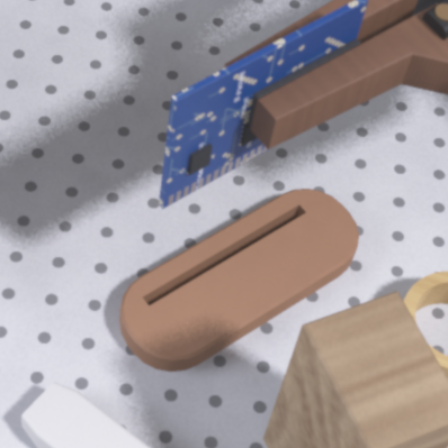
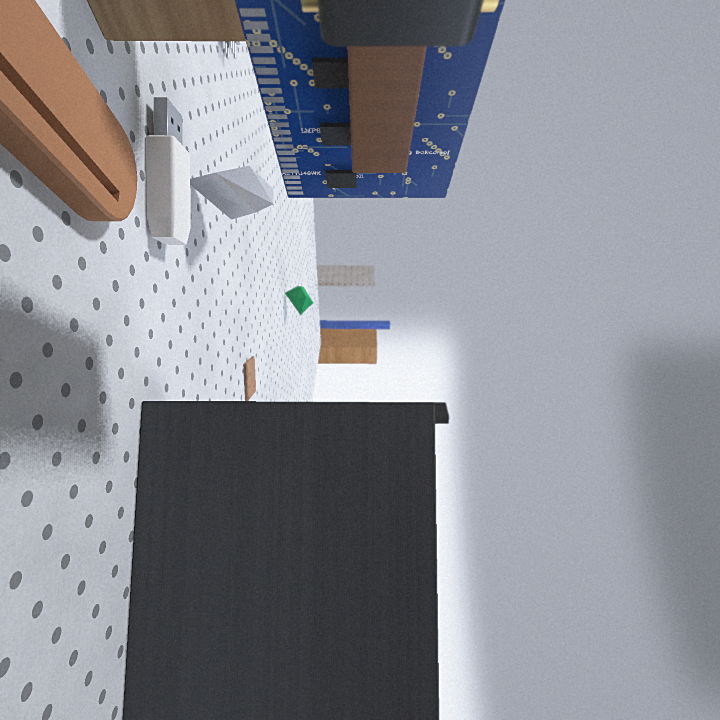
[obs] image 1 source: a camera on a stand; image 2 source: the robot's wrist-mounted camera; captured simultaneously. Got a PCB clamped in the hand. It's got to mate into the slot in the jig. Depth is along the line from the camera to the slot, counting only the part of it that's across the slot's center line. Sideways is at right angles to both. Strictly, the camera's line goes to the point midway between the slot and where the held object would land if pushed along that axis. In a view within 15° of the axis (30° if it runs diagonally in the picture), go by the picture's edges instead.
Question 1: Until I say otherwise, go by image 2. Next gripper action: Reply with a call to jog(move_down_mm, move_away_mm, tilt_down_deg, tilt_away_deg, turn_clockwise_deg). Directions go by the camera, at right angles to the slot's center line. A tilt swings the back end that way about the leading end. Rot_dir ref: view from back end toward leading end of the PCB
jog(0.4, 0.4, 0, 0, 0)
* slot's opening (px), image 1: (226, 253)
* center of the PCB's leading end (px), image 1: (248, 157)
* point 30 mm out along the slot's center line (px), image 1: (240, 187)
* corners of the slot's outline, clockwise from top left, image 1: (142, 297), (299, 204), (306, 212), (149, 306)
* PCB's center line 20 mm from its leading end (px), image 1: (260, 103)
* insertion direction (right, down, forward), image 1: [-0.08, 0.51, 0.86]
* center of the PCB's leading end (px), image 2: (268, 120)
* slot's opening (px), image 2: (53, 122)
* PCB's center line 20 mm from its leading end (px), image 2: (372, 120)
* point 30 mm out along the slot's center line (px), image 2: (209, 123)
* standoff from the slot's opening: 41.5 mm
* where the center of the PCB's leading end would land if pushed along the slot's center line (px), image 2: (51, 119)
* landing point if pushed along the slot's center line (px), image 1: (228, 252)
